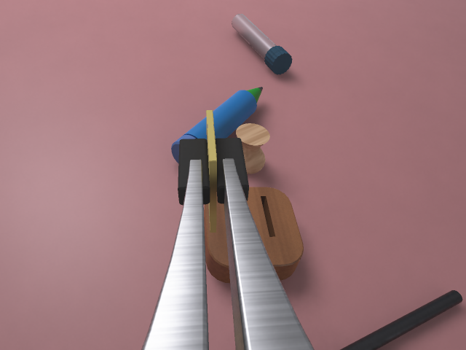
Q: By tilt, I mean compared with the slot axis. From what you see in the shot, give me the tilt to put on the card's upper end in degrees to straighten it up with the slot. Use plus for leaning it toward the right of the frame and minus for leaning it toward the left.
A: 5°
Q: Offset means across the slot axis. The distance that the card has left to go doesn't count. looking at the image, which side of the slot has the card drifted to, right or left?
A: left
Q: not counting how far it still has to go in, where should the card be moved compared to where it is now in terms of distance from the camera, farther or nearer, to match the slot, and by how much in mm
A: farther, 31.0 mm
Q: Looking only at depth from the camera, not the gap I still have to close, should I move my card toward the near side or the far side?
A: Toward the far side.
